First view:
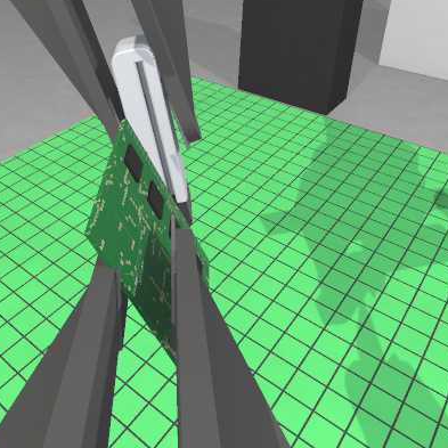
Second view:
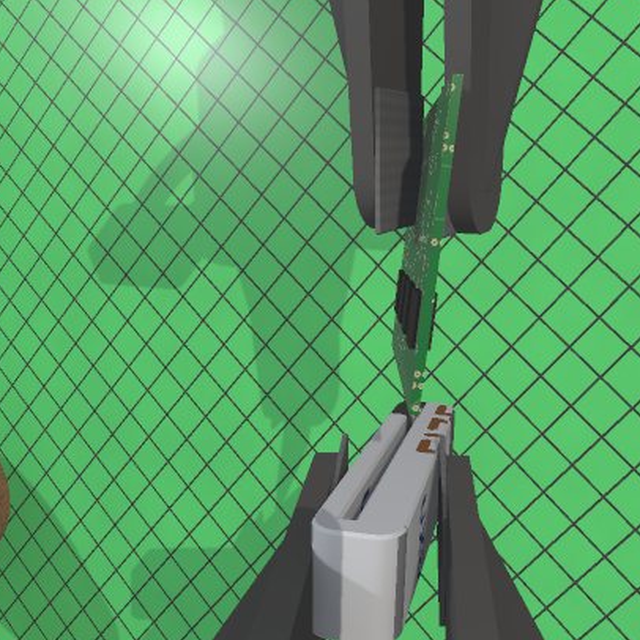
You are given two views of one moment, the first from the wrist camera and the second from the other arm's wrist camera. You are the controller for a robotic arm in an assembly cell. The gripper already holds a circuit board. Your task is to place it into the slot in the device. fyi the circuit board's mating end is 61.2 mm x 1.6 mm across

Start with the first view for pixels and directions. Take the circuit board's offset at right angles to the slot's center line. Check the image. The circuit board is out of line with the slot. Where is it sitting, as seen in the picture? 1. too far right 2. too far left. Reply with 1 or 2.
1
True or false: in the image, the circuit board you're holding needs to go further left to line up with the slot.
True
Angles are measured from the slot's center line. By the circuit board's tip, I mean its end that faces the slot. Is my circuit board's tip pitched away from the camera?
No.
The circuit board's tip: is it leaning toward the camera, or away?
toward
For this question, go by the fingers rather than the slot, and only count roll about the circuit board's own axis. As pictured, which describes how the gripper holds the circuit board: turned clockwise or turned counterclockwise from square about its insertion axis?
It's held turned counterclockwise from square.
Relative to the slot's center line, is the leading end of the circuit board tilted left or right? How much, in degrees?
Right, 4°
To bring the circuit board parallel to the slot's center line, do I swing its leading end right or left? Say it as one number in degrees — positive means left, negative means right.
+4
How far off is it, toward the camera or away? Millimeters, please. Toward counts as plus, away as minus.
-11.0 mm
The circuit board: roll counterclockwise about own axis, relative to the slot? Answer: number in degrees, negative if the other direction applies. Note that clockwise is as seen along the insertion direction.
+14
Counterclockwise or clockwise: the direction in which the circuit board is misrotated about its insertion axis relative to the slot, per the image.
counterclockwise
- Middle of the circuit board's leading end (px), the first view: (168, 194)
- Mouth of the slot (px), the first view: (159, 147)
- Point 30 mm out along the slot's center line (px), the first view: (157, 195)
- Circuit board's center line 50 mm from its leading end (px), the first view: (153, 315)
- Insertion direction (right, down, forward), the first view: [0.03, -0.41, 0.91]
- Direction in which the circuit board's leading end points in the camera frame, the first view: [0.10, -0.45, 0.89]
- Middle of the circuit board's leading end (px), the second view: (402, 373)
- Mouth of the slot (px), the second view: (390, 449)
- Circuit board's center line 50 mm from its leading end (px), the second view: (434, 124)
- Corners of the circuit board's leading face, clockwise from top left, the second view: (391, 346), (398, 347), (418, 414), (408, 413)
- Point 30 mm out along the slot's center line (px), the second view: (398, 291)
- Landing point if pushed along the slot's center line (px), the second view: (399, 430)
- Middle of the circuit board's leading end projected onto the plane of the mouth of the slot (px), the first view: (168, 175)
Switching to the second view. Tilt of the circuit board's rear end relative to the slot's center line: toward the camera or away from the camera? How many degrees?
Away, 1°
